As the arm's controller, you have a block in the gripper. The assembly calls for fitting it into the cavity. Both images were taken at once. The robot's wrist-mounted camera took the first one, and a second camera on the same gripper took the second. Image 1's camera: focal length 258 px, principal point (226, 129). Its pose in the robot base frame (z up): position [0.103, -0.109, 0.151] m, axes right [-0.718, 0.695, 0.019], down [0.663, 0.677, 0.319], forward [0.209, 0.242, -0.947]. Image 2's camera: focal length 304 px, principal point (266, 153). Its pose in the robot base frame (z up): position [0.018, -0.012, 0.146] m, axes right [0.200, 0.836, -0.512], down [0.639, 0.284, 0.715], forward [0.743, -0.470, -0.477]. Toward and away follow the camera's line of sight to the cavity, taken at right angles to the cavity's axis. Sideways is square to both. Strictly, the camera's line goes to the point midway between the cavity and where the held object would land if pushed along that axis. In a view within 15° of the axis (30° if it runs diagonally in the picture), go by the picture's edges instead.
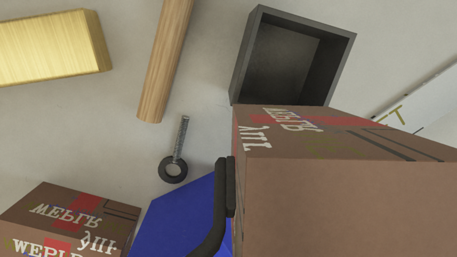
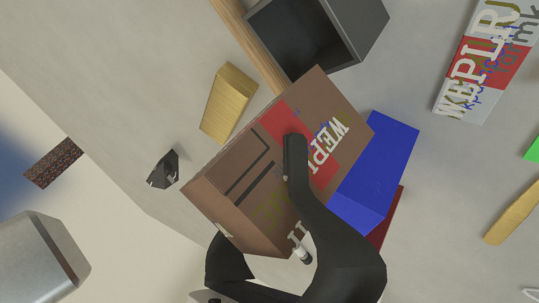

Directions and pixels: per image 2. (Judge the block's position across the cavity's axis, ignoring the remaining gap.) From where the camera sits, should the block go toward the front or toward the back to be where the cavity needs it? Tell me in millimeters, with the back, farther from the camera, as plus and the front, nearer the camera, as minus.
-12.6 mm
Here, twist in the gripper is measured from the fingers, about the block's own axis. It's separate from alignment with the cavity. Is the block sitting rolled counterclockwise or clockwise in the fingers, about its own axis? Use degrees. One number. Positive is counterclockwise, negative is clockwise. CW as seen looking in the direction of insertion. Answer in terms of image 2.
0
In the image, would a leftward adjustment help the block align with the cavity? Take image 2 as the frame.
Yes
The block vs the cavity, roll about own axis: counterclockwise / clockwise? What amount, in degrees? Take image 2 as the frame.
counterclockwise, 13°
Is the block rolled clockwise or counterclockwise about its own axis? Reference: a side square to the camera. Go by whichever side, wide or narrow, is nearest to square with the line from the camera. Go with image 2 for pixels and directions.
clockwise
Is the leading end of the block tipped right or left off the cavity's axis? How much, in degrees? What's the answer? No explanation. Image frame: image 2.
right, 6°
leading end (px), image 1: (277, 151)
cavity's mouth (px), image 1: (291, 71)
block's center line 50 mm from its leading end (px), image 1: (322, 217)
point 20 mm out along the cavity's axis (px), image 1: (306, 76)
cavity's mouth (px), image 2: (297, 38)
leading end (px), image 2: (319, 114)
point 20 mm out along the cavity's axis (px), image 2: (275, 64)
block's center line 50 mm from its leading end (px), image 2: (253, 190)
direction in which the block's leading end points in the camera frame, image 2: [0.59, -0.64, 0.48]
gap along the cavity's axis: 16.6 mm
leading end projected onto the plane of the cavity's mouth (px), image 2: (333, 92)
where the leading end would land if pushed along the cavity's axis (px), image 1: (269, 137)
